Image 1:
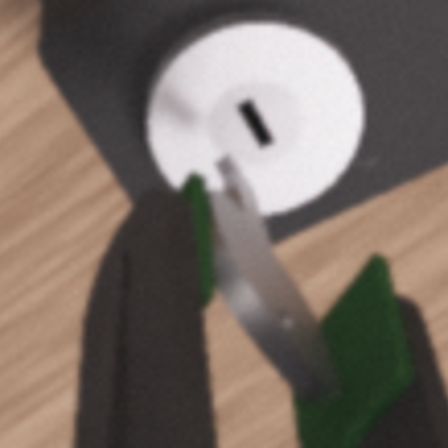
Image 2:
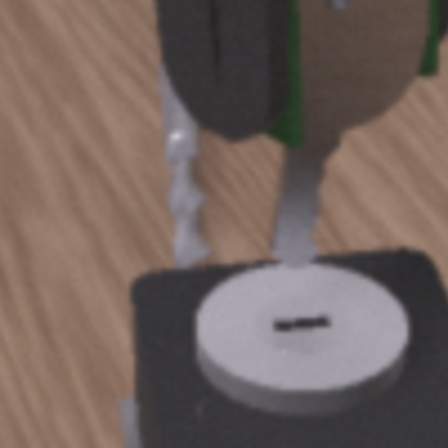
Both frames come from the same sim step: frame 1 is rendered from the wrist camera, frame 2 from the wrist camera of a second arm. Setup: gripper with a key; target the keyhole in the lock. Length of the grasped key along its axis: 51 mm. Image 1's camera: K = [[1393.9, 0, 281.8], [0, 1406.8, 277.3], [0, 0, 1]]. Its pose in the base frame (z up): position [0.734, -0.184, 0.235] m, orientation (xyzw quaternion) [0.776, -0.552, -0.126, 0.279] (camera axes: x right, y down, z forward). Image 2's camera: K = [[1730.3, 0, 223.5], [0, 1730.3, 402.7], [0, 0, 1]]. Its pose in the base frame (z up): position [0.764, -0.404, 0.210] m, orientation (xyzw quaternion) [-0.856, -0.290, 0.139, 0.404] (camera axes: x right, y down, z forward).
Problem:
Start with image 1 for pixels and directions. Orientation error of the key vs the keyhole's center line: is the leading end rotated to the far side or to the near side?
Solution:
far side
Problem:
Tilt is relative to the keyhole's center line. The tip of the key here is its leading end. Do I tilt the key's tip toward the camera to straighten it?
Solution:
Yes.
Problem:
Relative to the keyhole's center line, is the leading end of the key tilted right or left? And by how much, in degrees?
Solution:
left, 3 deg
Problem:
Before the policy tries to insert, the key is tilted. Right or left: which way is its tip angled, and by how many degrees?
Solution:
Left, 3 degrees
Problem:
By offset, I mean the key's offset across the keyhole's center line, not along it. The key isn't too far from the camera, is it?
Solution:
Yes, it is.
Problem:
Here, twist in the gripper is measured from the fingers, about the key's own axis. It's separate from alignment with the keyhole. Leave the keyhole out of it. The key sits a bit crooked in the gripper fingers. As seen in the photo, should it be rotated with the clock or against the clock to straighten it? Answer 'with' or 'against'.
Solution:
against
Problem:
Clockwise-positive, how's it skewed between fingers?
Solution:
+26°
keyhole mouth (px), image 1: (255, 123)
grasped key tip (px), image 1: (229, 165)
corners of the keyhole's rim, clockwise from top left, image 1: (234, 105), (251, 97), (276, 142), (260, 149)
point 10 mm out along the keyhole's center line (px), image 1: (262, 158)
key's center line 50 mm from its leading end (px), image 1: (281, 352)
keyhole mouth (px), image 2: (301, 324)
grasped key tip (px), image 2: (295, 263)
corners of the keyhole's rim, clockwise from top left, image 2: (272, 321), (327, 316), (331, 326), (275, 332)
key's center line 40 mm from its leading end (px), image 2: (329, 26)
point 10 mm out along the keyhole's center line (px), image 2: (303, 268)
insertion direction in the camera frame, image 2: [0.00, 0.77, 0.63]
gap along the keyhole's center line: 7.3 mm
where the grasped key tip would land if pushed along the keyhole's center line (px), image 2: (294, 304)
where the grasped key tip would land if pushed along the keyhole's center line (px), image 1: (225, 139)
